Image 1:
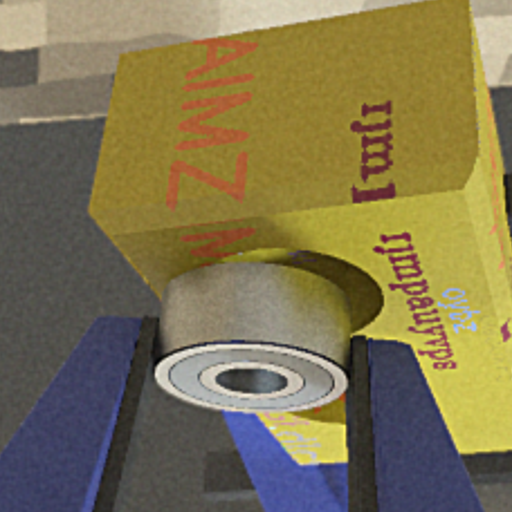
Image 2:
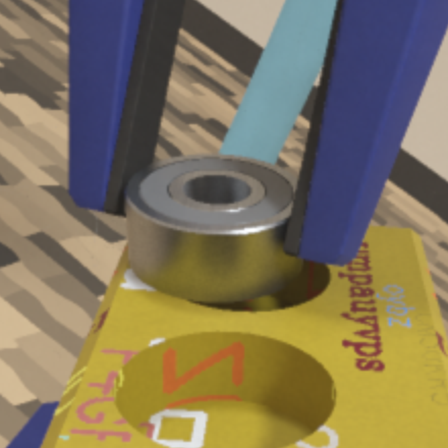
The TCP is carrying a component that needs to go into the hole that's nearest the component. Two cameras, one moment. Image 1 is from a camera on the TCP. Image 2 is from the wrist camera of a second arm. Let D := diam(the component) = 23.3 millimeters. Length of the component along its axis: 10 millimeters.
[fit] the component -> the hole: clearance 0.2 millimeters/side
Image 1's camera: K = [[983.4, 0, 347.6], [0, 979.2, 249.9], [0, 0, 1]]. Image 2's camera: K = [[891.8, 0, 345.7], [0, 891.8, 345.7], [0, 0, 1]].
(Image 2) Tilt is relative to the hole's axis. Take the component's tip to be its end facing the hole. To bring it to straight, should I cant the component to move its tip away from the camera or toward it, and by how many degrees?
Tip toward the camera, 4°

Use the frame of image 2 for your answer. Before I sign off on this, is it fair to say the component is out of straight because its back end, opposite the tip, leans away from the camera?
No

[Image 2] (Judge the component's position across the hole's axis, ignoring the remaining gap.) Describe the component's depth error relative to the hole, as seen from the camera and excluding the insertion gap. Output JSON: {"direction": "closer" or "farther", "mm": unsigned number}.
{"direction": "farther", "mm": 1}

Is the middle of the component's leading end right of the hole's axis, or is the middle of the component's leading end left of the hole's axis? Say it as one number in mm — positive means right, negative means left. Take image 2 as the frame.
-4

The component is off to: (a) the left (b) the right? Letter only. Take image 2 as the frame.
a

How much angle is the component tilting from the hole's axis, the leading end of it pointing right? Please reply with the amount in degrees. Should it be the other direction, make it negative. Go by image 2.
1
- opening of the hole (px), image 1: (288, 299)
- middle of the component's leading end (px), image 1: (257, 306)
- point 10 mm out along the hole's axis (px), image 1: (284, 372)
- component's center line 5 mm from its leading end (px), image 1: (254, 343)
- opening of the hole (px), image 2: (243, 269)
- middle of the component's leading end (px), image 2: (217, 256)
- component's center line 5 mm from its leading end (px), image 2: (217, 223)
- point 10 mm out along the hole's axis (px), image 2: (246, 199)
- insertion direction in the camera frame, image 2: [-0.10, 0.85, 0.51]
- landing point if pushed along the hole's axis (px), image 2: (216, 263)
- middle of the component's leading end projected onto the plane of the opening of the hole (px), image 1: (257, 298)

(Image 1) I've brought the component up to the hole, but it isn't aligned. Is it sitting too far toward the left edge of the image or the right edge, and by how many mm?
The left edge, 4 mm

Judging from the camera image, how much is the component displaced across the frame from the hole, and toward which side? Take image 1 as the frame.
4 mm toward the left
